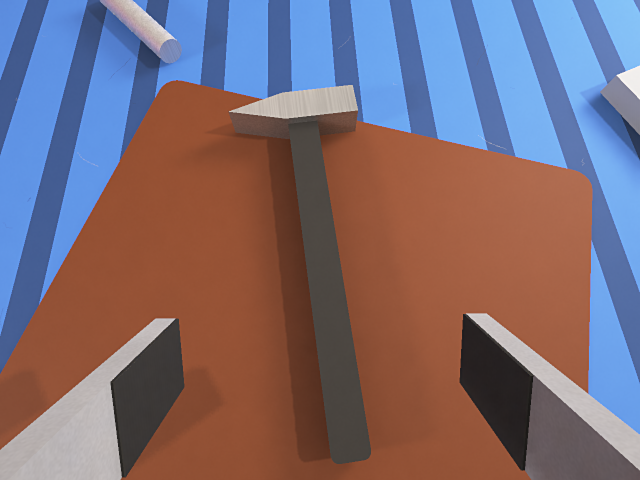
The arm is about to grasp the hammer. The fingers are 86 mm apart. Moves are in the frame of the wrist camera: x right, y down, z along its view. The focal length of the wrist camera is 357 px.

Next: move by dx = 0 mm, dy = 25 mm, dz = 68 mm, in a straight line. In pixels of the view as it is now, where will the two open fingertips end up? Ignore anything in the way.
(235, 361) and (408, 358)

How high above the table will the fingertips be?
35 mm

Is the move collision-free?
Yes
